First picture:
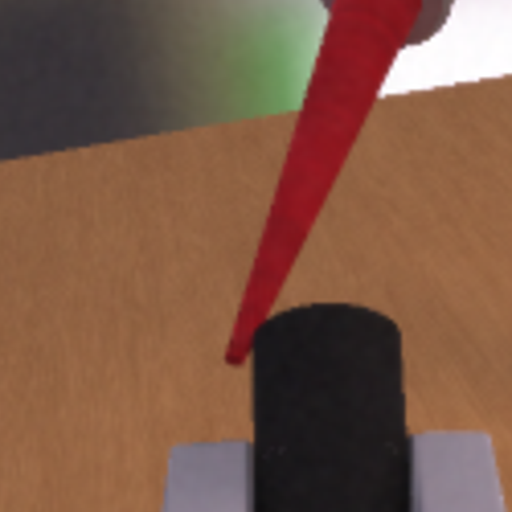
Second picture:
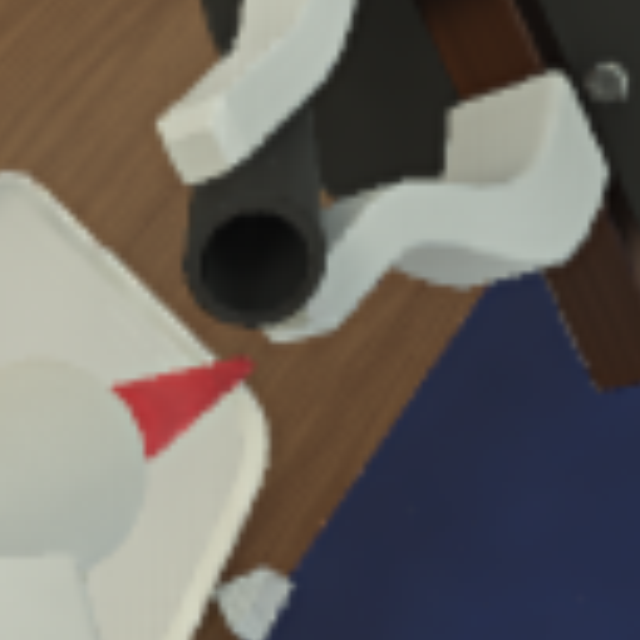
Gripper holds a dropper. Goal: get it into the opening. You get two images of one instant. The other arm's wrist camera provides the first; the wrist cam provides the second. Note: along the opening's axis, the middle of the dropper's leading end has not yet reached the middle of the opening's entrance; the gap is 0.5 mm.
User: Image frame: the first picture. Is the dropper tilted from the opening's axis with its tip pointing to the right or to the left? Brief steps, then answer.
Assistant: Tip at [233, 360]
30 mm back along its center line: [323, 136]
If it were straight, that would be at [230, 98]
The difference has a component of 92.2 px to the right
At about 9.43 px/mm, that's 92.2 / 9.43 = 9.8 mm
Its rear end leans asin(9.8 / 30) = 19° that way, so its tip points to the left
=> left
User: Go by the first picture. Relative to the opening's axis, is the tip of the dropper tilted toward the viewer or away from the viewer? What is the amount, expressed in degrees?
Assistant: toward, 8°
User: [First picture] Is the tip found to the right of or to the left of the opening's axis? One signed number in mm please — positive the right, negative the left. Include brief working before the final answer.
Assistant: Tip at [233, 360], opening at [326, 336]
Gap along the axis ≈ 0.5 mm
Pushed straight in, it lands at [233, 365]
Its miss has a component of 92.9 px to the left
Scale that way ≈ 10.62 px/mm
Offset = 92.9 / 10.62 = 8.7 mm
=> -8.7
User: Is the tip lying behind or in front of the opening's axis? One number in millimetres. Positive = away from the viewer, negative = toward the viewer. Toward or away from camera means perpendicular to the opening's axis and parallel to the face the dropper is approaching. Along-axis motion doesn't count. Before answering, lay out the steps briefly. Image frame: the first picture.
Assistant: The first picture: tip at [233, 360], opening at [326, 336]
The second picture: tip at [244, 366], opening at [254, 263]
Let g be the gap along the axis, d the offset away from the first picture's camera, and s the offset to the right in the first picture
s ≈ -8.7 mm
In the first picture it looks -2.0 mm out along the axis: 0.9 g - 0.44 d - 0.02 s = -2.0
In the second picture it looks -0.9 mm across the axis (right is positive): -0.88 d - 0.48 s = -0.9
Solving: g = 0.4 mm, d = 5.8 mm
=> 5.8
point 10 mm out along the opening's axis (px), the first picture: [322, 240]
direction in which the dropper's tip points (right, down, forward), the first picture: [-0.29, 0.86, -0.42]
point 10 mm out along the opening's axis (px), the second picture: [254, 297]
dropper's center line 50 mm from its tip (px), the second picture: [60, 459]
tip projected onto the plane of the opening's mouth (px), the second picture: [244, 364]
